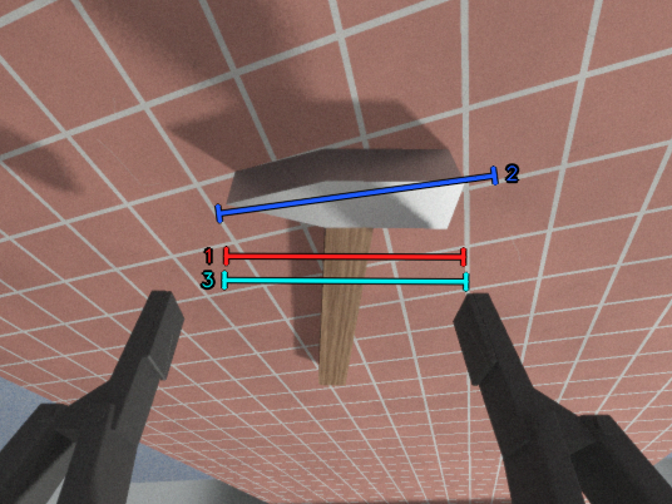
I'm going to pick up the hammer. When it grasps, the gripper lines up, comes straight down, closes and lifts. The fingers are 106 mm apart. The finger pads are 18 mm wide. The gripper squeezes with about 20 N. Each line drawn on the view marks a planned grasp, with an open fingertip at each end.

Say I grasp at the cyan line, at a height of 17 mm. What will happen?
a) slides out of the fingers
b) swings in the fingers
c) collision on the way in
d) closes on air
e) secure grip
d
